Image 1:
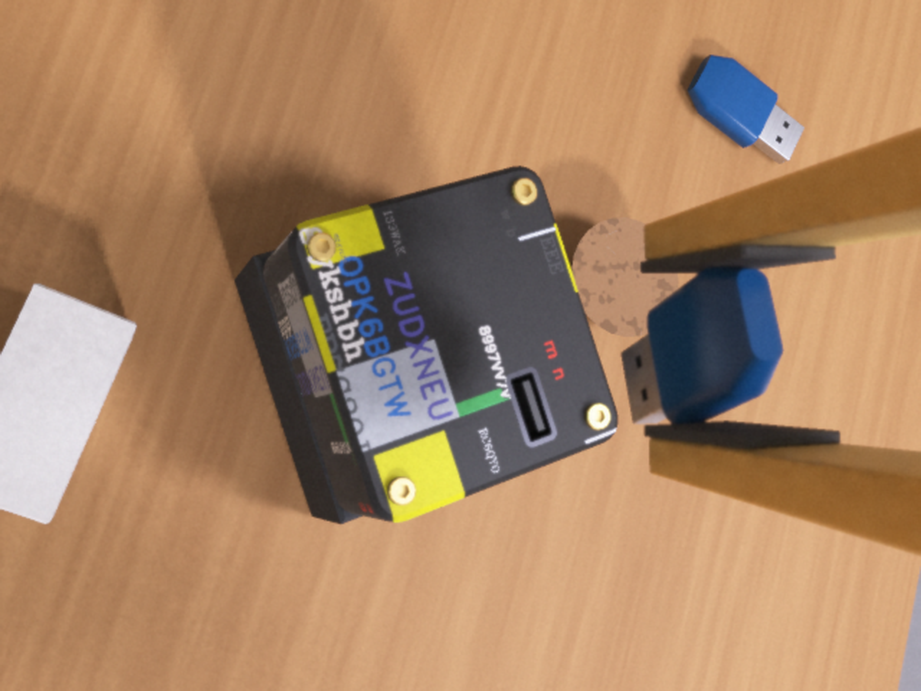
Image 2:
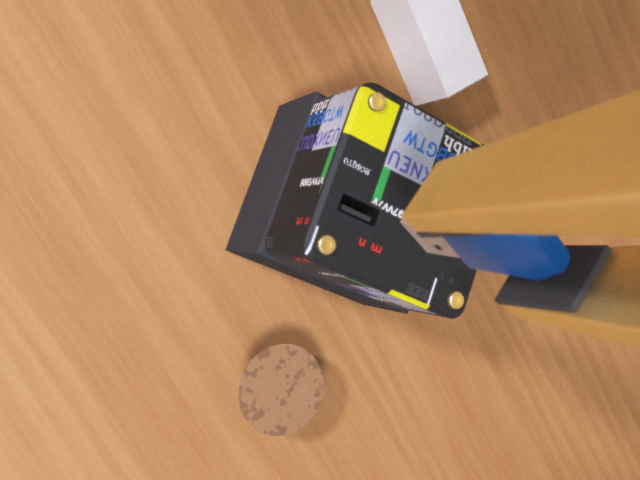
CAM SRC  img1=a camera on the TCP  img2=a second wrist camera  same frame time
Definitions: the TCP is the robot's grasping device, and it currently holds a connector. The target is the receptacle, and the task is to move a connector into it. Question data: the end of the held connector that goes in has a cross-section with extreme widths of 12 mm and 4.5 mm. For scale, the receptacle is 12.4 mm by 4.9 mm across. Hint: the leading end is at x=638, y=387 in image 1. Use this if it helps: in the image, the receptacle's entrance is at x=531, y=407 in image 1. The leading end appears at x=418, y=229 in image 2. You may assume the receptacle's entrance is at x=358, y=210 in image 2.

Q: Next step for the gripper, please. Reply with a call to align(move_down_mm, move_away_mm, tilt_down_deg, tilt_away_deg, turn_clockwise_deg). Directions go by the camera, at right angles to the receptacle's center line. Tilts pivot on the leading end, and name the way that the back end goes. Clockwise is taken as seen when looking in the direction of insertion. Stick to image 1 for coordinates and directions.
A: align(1.1, -5.3, 12, 2, -16)
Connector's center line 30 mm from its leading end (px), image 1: x=738, y=327
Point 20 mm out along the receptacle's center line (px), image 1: x=580, y=401
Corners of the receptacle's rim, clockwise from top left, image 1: x=509, y=379, x=532, y=371, x=552, y=434, x=530, y=442
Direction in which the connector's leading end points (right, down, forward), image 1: [-0.28, 0.31, 0.91]
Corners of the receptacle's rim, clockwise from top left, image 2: x=342, y=192, x=380, y=210, x=374, y=227, x=336, y=210
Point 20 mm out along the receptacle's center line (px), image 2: x=399, y=209
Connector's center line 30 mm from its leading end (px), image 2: x=529, y=244
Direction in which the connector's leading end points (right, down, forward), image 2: [-0.61, -0.10, 0.79]
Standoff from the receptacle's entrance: 0.031 m
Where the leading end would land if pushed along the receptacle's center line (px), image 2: x=352, y=228
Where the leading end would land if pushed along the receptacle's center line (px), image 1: x=555, y=398
